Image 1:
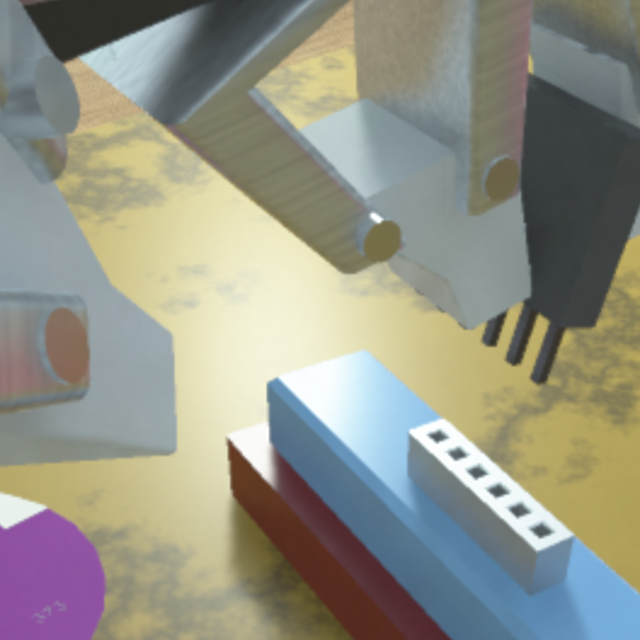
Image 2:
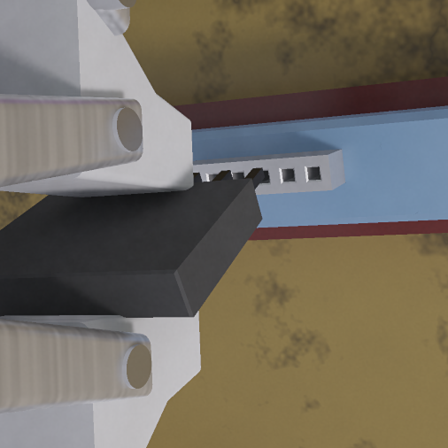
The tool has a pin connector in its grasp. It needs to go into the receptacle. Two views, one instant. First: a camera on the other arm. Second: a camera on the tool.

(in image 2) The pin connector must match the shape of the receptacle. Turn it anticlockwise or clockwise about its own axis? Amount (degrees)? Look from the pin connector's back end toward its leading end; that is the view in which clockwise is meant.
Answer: 0 degrees

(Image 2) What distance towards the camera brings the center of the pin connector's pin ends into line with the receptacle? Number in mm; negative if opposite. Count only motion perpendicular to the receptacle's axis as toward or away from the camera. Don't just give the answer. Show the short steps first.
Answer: Image 2: leading end at (181, 178), receptacle at (250, 178)
Image 1: leading end at (476, 335), receptacle at (487, 480)
Let g be the gap along the axis, d the offset away from image 2's camera, and s the offset downward in image 2
s ≈ -3.7 mm
In image 2 it looks 9.6 mm out along the axis: 0.44 g + 0.9 d + 0.03 s = 9.6
In image 1 it looks 18.6 mm out along the axis: 0.78 g - 0.36 d + 0.5 s = 18.6
Solving: g = 25.5 mm, d = -1.7 mm
So: -1.7

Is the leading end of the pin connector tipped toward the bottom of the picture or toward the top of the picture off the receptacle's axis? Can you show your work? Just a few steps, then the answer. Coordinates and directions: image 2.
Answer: Leading end at (181, 178)
30 mm back along its center line: (64, 291)
If it were straight, that would be at (38, 222)
The difference has a component of 74.3 px toward the bottom of the picture
At about 9.13 px/mm, that's 74.3 / 9.13 = 8.1 mm
Its back end leans asin(8.1 / 30) = 16° that way, so its leading end points toward the top of the picture
So: Up

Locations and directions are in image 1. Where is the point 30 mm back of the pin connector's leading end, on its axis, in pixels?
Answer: (551, 101)

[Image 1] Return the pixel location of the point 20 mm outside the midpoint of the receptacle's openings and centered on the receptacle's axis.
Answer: (500, 364)

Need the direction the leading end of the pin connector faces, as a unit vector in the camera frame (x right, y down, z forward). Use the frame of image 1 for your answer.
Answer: [-0.28, 0.82, 0.51]

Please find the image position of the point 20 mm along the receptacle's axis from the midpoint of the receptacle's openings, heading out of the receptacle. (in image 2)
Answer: (198, 197)

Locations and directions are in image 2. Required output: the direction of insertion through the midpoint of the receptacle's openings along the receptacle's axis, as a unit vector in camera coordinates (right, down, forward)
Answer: [0.27, -0.25, 0.93]

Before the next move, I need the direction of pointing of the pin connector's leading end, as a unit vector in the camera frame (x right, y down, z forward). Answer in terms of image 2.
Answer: [0.22, -0.50, 0.84]

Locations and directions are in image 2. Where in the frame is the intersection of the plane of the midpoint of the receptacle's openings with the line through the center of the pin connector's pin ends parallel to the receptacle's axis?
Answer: (251, 156)

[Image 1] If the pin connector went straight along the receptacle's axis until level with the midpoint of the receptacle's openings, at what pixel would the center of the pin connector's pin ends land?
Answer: (462, 486)

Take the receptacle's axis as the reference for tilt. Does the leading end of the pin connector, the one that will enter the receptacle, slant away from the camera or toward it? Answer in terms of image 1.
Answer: toward
